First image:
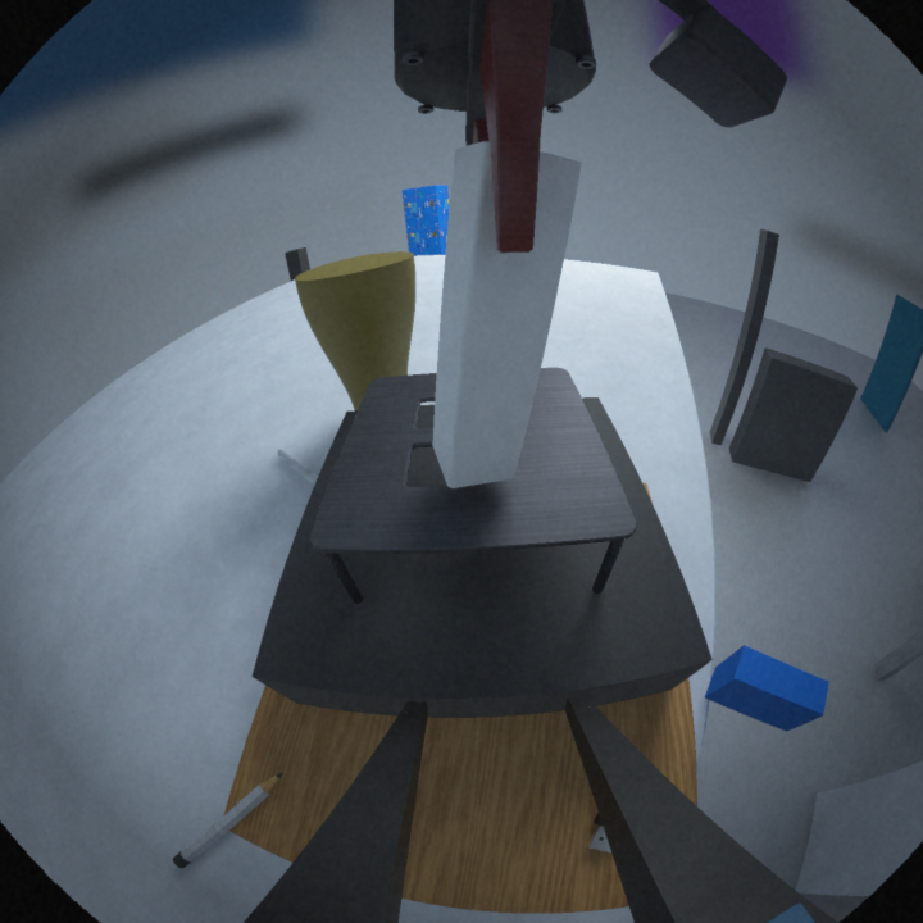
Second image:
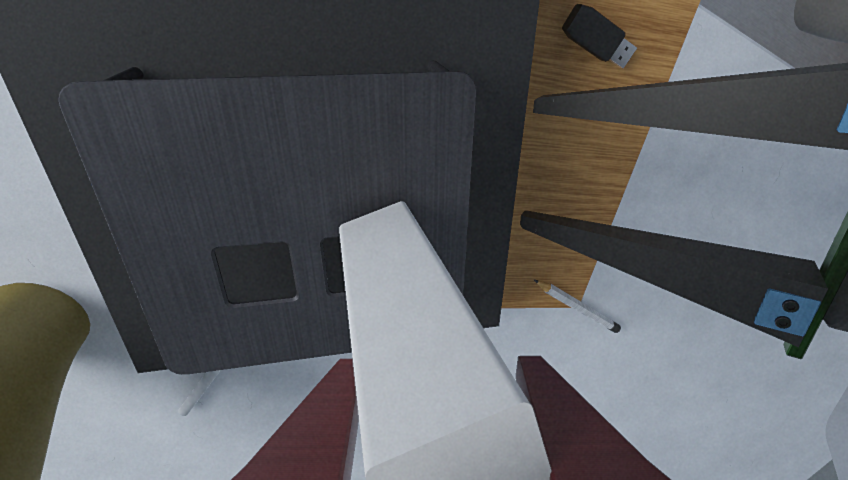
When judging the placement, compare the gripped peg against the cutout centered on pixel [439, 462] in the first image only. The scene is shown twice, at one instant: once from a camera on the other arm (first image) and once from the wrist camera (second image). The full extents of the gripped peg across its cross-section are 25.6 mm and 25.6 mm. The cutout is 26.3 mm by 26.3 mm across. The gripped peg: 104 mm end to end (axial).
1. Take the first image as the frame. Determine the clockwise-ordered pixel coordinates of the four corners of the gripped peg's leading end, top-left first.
x=431, y=442, x=492, y=435, x=516, y=478, x=448, y=488
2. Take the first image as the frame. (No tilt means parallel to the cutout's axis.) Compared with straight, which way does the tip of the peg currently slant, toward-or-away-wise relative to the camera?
Away from the camera
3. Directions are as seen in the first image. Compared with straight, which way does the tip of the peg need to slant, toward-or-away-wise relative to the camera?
Toward the camera
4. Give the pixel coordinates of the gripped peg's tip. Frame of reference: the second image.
x=383, y=243
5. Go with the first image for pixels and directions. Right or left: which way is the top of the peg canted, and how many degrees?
Right, 9.1 degrees
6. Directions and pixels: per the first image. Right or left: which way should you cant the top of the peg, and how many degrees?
Left, 9.1 degrees
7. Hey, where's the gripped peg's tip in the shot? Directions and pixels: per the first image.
x=472, y=459
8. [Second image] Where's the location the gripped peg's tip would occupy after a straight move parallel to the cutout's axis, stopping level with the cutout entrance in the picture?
x=381, y=232
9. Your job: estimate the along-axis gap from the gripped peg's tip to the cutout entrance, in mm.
8 mm
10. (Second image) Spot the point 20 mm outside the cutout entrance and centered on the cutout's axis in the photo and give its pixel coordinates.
x=363, y=295
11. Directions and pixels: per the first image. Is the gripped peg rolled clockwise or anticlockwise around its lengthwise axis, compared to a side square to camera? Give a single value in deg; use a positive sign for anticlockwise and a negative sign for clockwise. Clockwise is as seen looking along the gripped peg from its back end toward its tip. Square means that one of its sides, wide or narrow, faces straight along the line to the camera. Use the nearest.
23.4
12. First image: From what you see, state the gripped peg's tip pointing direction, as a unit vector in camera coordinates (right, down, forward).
[-0.10, 0.75, 0.66]
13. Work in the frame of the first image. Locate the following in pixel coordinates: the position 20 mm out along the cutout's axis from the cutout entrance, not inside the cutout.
x=433, y=422
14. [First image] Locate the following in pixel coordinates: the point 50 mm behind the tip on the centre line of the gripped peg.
x=490, y=335
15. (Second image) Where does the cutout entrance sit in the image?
x=359, y=265
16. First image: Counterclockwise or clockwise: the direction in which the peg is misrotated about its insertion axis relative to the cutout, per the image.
counterclockwise
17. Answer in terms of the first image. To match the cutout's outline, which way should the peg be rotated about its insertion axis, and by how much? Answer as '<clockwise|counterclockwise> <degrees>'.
clockwise 17.1
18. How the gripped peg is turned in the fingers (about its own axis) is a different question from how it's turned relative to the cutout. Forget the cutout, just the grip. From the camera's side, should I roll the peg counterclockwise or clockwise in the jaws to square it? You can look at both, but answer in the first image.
clockwise
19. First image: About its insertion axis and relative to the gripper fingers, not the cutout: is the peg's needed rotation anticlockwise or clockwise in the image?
clockwise
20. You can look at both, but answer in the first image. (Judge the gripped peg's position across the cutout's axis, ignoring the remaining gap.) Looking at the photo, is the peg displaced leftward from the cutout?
No
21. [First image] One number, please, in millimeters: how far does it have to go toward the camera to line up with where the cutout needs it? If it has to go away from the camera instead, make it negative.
-11 mm
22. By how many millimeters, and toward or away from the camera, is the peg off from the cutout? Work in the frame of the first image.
11 mm toward the camera.
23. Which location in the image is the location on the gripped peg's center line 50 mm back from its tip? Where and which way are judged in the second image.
x=407, y=311
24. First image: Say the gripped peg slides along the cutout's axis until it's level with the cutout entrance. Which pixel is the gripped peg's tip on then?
x=473, y=475
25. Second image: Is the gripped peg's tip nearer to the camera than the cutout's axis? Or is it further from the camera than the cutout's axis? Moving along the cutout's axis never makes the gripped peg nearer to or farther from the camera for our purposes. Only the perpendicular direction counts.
nearer
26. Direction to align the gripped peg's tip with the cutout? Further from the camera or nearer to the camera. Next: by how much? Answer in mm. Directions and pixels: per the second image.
further, 13 mm
